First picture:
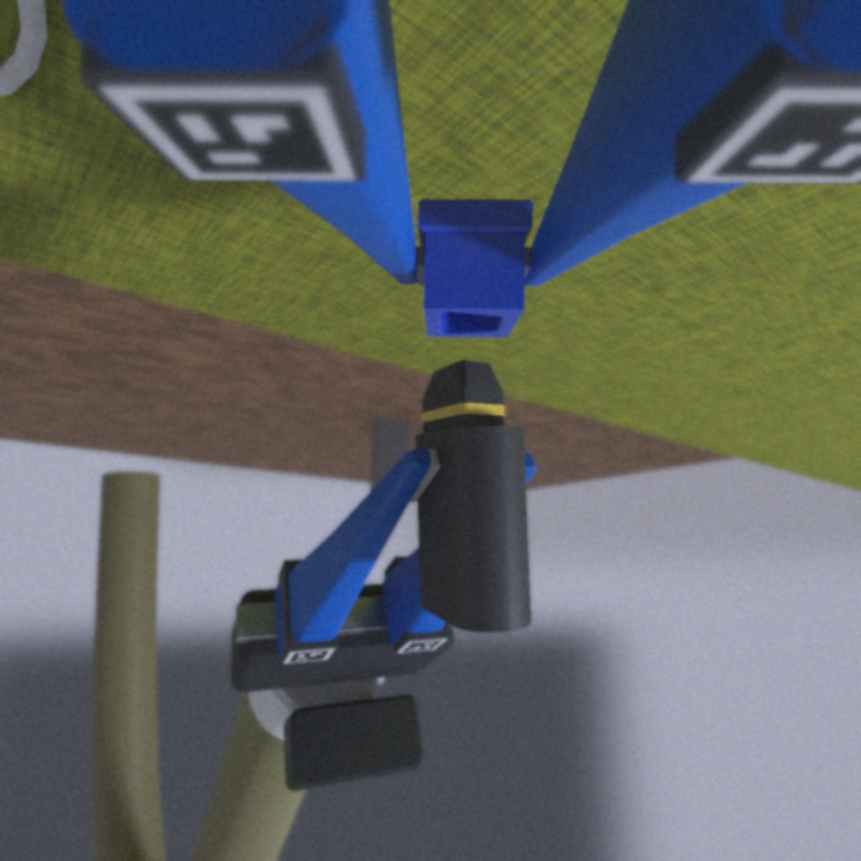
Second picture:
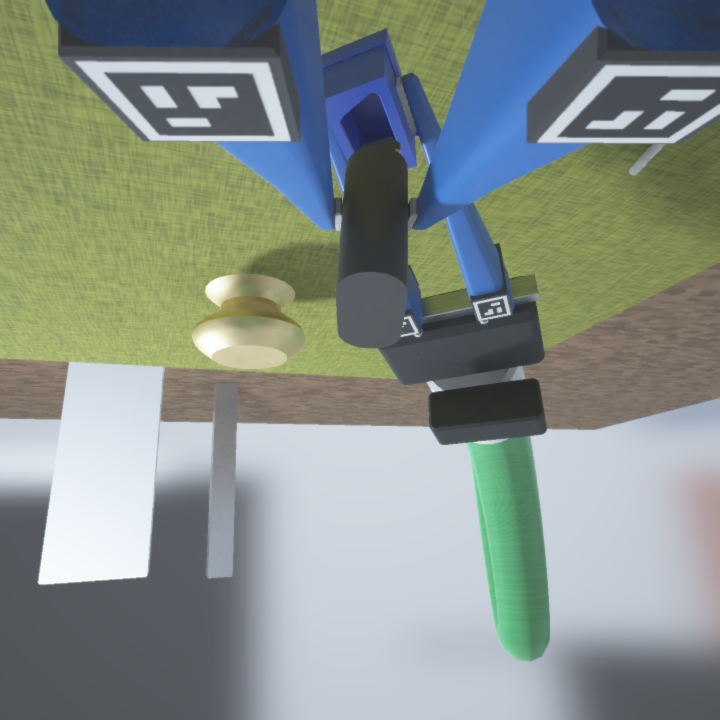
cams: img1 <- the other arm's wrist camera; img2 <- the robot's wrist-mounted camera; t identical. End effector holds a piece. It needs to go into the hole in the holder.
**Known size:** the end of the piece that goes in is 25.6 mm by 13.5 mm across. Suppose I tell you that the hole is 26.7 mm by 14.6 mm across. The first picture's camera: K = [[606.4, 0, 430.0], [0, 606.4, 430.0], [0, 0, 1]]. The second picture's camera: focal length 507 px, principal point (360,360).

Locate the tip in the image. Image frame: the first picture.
(463,366)
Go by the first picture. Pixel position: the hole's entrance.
(470,324)
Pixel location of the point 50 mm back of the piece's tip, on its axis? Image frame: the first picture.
(471,574)
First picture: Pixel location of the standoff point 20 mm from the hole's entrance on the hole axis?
(469,405)
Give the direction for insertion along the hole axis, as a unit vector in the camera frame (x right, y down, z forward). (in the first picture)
[0.01, -1.00, 0.03]
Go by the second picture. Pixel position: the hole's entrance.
(370,135)
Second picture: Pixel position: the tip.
(376,159)
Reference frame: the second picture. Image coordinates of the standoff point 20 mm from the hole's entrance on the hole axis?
(370,177)
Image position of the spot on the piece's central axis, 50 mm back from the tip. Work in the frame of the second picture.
(371,287)
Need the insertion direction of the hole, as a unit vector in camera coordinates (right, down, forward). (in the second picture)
[0.01, -0.86, 0.51]
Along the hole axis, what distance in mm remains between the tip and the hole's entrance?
10.7 mm
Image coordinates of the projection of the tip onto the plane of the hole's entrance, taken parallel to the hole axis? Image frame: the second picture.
(376,138)
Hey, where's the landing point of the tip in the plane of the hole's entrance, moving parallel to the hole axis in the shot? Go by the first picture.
(464,323)
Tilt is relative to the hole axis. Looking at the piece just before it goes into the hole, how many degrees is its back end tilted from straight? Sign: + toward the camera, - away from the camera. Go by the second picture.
-2°
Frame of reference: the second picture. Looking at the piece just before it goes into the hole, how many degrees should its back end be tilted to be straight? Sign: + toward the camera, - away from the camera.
+2°
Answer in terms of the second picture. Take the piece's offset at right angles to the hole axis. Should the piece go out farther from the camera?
No
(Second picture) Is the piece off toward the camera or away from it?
away
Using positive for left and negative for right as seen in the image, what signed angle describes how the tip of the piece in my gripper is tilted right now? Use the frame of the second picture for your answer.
-2°
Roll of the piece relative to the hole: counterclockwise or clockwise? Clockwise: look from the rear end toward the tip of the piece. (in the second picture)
Clockwise
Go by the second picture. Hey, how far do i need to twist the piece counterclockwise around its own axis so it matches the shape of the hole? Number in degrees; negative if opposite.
22
